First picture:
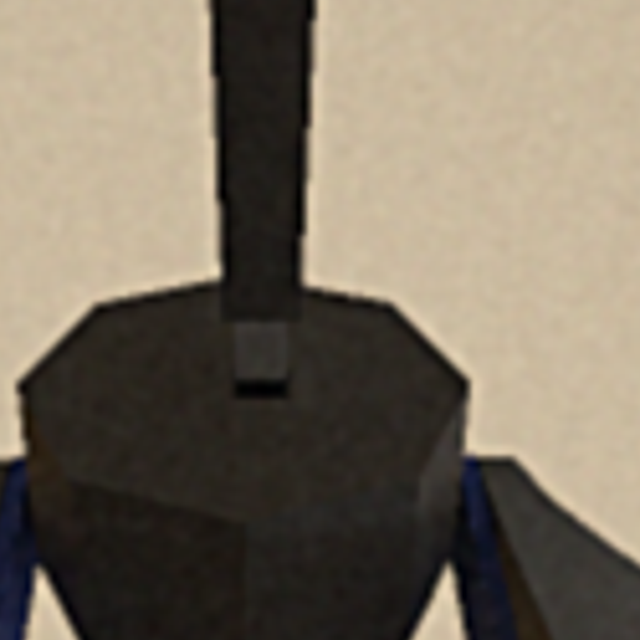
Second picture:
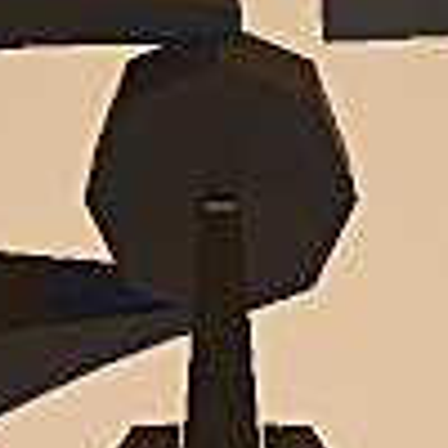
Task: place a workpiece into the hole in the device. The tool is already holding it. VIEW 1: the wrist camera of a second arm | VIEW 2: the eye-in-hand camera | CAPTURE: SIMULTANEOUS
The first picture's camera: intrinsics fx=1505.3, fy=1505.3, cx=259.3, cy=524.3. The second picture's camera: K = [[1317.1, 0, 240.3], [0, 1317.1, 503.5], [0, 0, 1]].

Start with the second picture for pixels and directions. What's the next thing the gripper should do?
It's lined up and straight, so guide it straight in.
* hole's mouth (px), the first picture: x=260, y=382
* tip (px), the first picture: x=260, y=364
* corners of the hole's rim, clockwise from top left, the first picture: x=232, y=367, x=288, y=367, x=290, y=398, x=232, y=398
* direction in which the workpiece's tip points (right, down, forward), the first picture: [0.00, 0.79, 0.62]
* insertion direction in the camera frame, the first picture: [0.00, 0.79, 0.62]
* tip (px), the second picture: x=220, y=215
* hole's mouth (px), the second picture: x=220, y=210
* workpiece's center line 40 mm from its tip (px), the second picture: x=221, y=393
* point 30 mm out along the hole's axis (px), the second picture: x=221, y=333
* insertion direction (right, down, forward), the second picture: [-0.01, -0.59, 0.81]
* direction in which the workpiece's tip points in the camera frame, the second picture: [-0.01, -0.59, 0.81]
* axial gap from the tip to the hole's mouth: 1.5 mm
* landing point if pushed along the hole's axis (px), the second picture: x=220, y=210
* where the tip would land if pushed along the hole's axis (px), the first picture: x=260, y=382
